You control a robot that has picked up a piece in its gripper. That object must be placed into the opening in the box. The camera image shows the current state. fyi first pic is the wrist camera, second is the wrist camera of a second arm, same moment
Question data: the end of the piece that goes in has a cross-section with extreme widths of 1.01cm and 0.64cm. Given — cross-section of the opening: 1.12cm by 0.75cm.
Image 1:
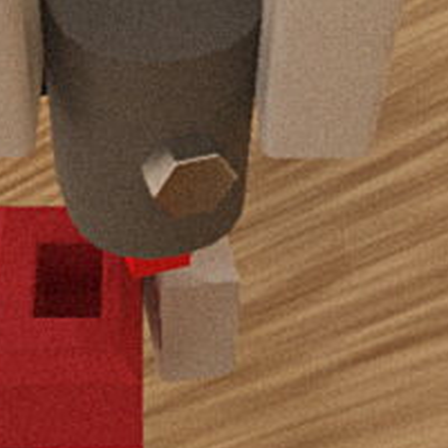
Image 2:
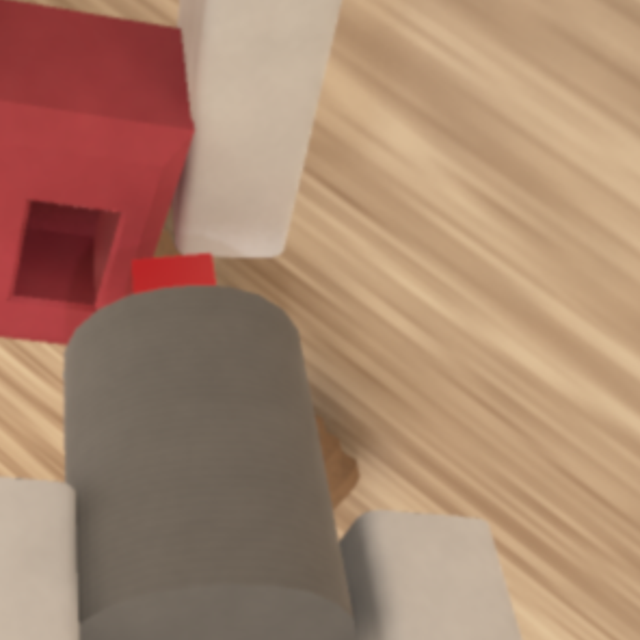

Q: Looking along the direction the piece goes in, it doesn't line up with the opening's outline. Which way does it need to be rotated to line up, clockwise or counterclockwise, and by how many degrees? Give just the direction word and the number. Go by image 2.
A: clockwise 16.9

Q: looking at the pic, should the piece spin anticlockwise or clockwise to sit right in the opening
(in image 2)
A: clockwise

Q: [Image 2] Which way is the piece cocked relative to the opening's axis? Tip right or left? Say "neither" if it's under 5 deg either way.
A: neither

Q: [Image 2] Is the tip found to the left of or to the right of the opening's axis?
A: right

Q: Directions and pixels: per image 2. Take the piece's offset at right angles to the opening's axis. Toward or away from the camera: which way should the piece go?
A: Toward the camera

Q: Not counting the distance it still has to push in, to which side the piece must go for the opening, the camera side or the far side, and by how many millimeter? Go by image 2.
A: To the camera side, 0.8 mm.

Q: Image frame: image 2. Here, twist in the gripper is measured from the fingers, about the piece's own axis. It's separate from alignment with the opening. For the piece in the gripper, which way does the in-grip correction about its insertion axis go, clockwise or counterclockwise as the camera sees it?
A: clockwise

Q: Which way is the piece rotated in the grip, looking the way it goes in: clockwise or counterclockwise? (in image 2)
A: counterclockwise

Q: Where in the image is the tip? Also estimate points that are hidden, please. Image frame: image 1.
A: [148, 241]

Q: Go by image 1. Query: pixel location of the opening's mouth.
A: [68, 276]

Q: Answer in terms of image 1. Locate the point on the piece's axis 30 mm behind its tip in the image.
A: [148, 10]

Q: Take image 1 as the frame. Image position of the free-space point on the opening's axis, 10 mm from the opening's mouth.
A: [61, 214]

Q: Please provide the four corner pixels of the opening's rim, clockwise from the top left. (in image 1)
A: [38, 240], [103, 239], [101, 315], [31, 316]

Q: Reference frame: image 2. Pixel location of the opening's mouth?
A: [64, 259]

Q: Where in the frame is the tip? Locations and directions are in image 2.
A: [173, 297]

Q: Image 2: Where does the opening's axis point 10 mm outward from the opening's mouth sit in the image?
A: [64, 346]

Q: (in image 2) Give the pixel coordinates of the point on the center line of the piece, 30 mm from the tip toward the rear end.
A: [206, 623]

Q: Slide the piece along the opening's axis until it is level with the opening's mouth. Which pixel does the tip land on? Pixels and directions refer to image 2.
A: [170, 261]

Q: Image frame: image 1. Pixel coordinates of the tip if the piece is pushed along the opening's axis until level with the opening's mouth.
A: [149, 266]

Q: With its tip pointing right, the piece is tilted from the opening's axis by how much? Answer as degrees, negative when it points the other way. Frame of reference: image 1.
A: -0.9
